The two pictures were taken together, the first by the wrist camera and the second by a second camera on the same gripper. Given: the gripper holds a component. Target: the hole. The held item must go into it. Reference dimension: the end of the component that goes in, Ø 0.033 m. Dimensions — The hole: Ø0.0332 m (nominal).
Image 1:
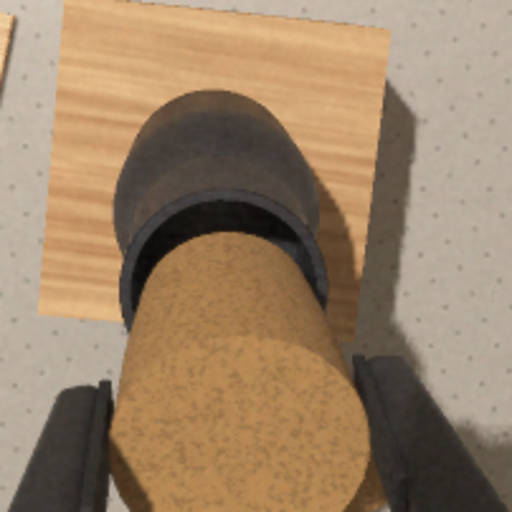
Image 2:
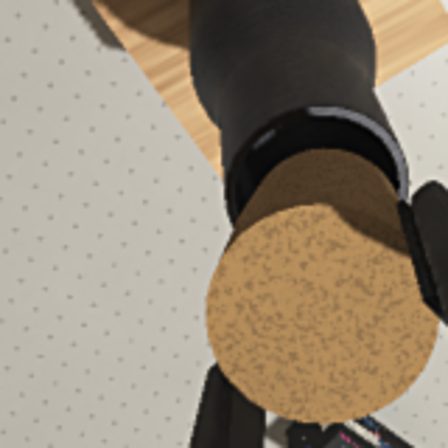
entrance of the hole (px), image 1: (224, 291)
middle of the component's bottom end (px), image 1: (226, 310)
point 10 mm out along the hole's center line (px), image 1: (225, 306)
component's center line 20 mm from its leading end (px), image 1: (232, 373)
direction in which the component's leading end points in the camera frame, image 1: [-0.06, -0.34, 0.94]
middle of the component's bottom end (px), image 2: (326, 221)
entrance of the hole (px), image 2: (318, 191)
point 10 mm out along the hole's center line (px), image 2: (324, 216)
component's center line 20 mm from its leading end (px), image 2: (324, 264)
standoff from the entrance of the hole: 12.0 mm
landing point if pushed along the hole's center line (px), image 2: (318, 191)
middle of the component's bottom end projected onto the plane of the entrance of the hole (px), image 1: (224, 291)
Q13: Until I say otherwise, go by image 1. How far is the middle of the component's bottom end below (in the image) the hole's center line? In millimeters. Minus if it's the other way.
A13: 0.0
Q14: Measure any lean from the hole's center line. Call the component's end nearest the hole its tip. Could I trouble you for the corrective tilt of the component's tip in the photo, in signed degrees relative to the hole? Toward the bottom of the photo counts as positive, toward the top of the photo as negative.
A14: +12°
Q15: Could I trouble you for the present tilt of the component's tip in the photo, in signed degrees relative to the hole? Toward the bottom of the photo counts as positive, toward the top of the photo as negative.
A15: -12°
